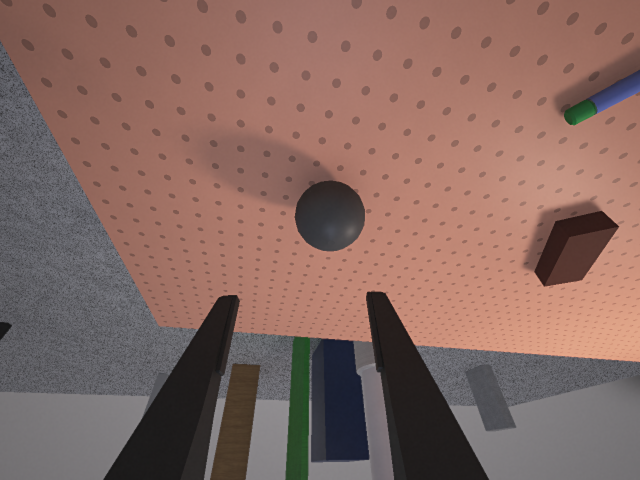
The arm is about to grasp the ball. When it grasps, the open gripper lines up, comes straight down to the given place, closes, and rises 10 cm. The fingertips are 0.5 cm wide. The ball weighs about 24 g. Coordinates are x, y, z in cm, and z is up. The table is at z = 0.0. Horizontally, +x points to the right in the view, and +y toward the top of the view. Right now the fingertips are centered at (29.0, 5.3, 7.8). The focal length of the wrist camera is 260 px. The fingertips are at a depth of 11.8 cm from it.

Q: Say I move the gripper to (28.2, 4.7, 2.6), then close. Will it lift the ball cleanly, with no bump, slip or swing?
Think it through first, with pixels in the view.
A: Open fingertips: (242, 225) and (338, 222)
Their height above the table: 2.6 cm
Way in: a finger hits the ball at (341, 241).
Answer: No.
